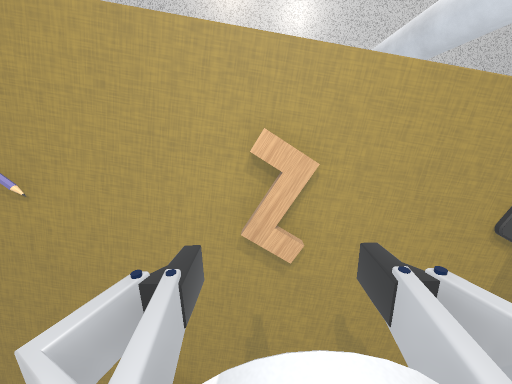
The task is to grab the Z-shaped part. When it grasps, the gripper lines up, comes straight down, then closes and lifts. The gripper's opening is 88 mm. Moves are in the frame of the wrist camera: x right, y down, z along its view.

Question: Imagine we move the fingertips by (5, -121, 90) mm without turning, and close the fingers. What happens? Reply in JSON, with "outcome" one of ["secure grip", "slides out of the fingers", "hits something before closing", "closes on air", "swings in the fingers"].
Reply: {"outcome": "closes on air"}

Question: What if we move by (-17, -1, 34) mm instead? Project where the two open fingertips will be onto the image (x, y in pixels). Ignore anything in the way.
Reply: (190, 247) and (312, 245)

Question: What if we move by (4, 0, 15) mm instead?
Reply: (214, 256) and (353, 254)
